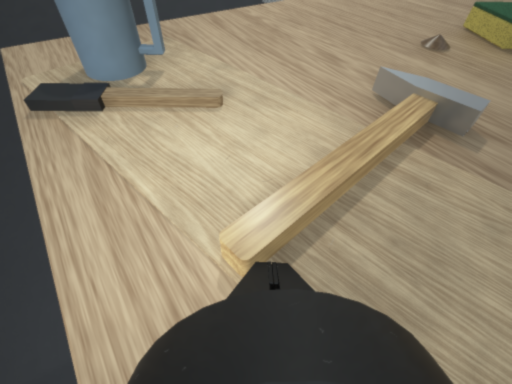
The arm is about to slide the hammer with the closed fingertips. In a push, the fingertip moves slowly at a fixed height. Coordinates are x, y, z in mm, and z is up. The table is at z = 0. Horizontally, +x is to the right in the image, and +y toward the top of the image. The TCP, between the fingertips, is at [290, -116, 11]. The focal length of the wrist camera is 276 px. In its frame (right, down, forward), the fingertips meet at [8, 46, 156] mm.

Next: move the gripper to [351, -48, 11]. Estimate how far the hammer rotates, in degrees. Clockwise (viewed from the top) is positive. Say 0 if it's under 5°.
0
